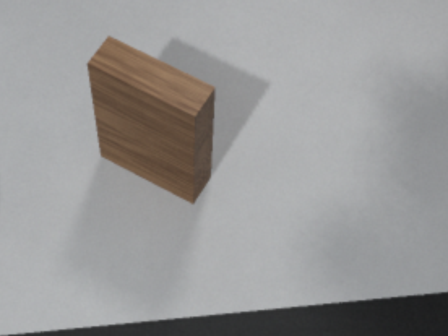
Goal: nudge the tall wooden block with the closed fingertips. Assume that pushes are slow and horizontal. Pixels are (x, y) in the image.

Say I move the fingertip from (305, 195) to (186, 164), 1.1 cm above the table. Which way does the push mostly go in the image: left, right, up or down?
left

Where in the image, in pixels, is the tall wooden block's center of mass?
(153, 124)

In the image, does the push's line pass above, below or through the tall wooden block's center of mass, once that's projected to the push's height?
Through it

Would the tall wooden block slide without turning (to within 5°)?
Yes.
